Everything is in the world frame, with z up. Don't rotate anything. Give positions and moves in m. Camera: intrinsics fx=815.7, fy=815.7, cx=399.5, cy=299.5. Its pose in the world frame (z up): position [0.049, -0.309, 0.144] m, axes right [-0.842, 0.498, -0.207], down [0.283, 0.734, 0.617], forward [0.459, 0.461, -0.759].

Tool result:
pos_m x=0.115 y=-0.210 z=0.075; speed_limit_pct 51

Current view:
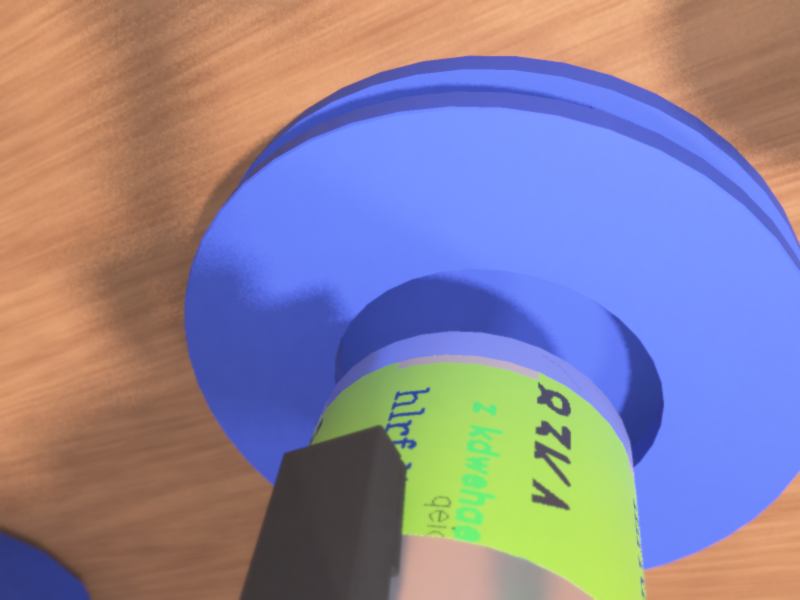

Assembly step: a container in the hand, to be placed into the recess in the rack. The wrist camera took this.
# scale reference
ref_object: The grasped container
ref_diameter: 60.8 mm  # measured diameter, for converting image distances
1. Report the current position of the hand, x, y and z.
x=0.115 y=-0.210 z=0.075
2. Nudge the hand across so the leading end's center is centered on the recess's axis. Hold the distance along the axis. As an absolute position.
x=0.114 y=-0.208 z=0.075
